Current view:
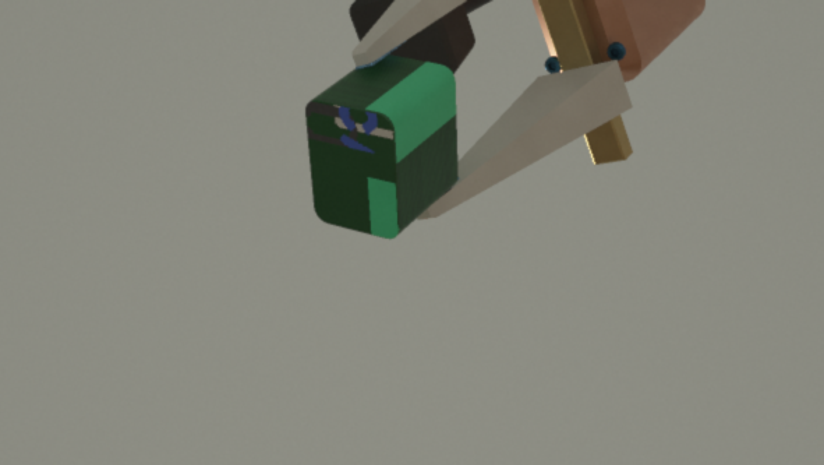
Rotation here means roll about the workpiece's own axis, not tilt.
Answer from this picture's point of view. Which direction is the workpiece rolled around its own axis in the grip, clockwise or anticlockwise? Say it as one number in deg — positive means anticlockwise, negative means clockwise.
-21.5
